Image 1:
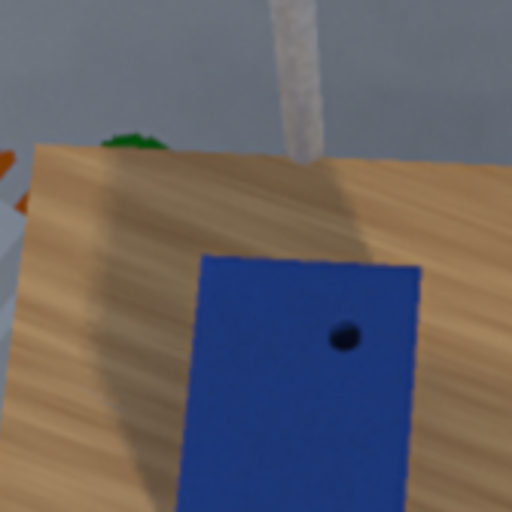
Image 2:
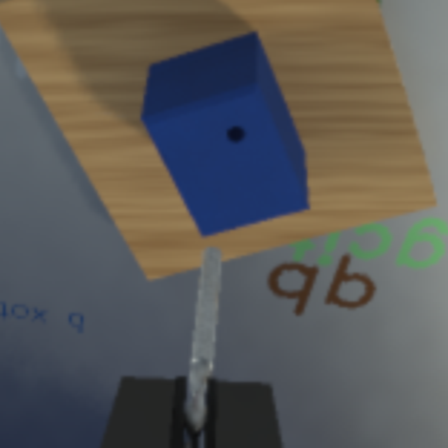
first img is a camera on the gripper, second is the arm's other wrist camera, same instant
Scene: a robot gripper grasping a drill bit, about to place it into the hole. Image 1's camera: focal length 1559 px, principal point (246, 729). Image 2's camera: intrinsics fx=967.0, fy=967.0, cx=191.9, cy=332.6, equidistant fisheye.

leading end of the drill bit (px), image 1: (305, 149)
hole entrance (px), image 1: (345, 335)
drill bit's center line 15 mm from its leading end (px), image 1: (294, 29)
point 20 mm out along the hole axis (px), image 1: (346, 234)
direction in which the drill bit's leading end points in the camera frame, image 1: [0.09, 0.22, 0.97]
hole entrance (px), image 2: (236, 134)
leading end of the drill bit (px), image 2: (212, 252)
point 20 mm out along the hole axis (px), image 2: (234, 201)
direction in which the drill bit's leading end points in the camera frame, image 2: [0.08, -0.72, 0.69]
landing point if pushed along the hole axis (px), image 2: (217, 137)
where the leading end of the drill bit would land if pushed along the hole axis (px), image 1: (311, 328)
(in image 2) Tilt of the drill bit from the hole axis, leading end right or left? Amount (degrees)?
right, 2°
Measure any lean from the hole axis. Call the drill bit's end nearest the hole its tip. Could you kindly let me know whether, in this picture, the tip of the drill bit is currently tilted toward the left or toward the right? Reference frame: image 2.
The tip is tilted toward the right.
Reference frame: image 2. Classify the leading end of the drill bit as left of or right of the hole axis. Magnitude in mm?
left, 3 mm
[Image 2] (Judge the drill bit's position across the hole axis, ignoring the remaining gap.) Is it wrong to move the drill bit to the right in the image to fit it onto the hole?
No
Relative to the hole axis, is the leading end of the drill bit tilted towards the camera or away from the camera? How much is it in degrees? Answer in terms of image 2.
0°
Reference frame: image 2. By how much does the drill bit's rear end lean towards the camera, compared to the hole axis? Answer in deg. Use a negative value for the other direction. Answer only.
0
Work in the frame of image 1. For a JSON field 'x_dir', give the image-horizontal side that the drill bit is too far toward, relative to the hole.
left
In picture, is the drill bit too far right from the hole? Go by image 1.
No
